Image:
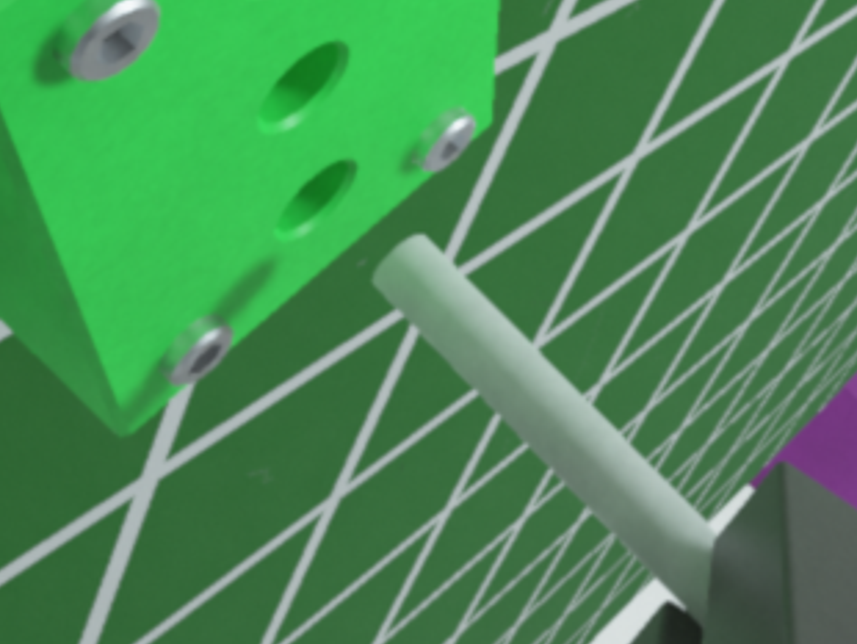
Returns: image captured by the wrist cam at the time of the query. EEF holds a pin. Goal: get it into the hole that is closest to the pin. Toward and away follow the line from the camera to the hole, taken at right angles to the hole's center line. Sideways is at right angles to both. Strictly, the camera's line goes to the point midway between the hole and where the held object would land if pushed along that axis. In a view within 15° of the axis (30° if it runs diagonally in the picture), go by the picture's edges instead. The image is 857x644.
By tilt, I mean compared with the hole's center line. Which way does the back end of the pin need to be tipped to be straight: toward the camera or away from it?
The back end needs to be tipped away from the camera.
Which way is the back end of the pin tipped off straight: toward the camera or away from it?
The back end is tipped toward the camera.
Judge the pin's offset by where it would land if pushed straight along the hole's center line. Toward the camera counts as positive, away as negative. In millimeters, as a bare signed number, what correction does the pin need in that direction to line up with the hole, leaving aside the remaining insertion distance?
1.2
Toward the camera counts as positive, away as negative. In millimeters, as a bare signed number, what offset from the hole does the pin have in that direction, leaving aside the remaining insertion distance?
-1.2
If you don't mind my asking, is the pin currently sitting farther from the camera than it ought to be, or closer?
farther
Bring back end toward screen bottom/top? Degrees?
Toward screen top, 3°
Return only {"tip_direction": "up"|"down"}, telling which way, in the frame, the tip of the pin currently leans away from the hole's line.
{"tip_direction": "up"}
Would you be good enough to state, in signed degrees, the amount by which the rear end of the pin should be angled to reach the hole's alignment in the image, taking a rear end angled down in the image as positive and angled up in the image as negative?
-3°
